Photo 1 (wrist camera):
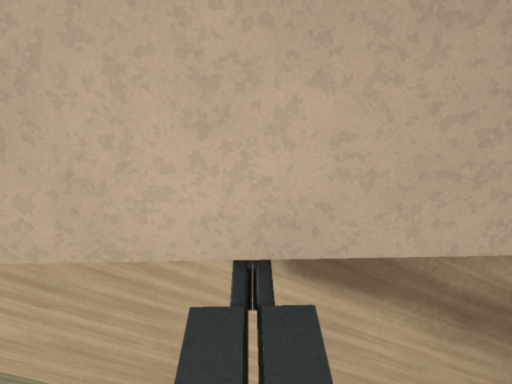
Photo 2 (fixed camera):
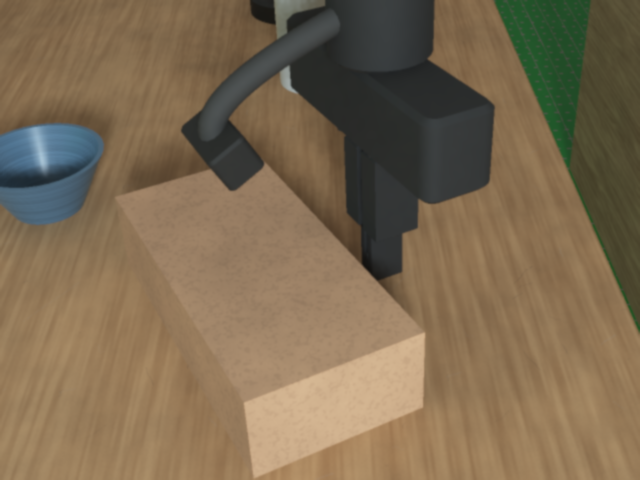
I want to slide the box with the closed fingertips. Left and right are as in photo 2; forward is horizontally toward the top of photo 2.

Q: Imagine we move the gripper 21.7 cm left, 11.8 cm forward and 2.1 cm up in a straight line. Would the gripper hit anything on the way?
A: Yes.
